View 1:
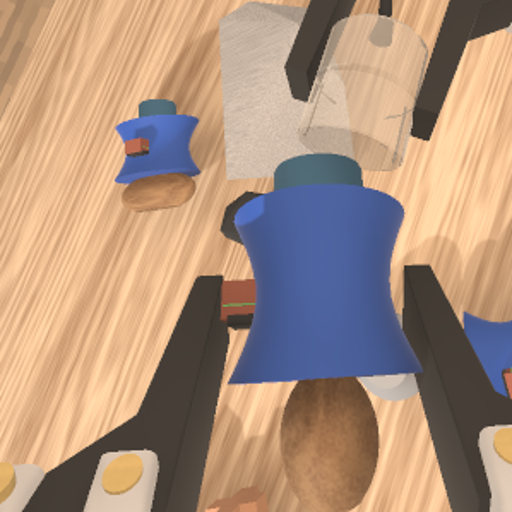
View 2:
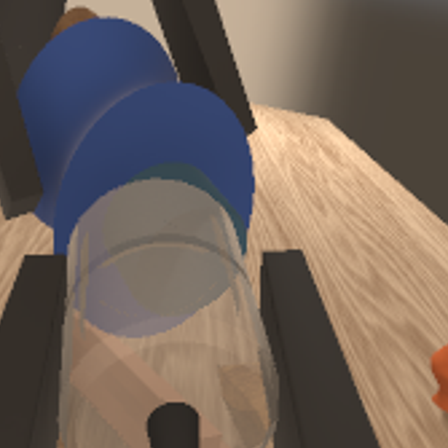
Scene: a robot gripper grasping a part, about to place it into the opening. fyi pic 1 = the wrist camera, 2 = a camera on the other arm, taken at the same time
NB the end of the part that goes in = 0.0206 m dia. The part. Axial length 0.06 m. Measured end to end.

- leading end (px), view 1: [317, 170]
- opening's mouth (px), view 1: [349, 150]
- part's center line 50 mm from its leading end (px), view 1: [329, 423]
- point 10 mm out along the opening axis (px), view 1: [337, 191]
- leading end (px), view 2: [192, 262]
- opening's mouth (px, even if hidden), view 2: [153, 253]
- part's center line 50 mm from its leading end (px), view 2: [88, 115]
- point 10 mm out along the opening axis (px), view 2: [148, 215]
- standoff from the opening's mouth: 5 mm
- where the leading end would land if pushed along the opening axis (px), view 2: [196, 282]
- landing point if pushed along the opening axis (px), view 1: [323, 151]
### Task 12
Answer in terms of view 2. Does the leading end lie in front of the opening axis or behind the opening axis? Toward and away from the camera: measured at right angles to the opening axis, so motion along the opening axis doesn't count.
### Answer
behind
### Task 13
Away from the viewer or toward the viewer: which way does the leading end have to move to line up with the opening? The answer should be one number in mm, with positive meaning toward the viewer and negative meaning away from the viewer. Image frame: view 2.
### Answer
6
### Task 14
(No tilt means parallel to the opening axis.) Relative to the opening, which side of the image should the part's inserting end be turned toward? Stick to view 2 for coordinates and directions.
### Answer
Left
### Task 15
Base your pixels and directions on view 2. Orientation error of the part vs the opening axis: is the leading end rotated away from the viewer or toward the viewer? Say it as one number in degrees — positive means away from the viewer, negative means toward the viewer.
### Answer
7
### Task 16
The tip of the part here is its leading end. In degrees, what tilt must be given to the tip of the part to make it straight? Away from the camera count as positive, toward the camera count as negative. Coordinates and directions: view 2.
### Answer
-7°
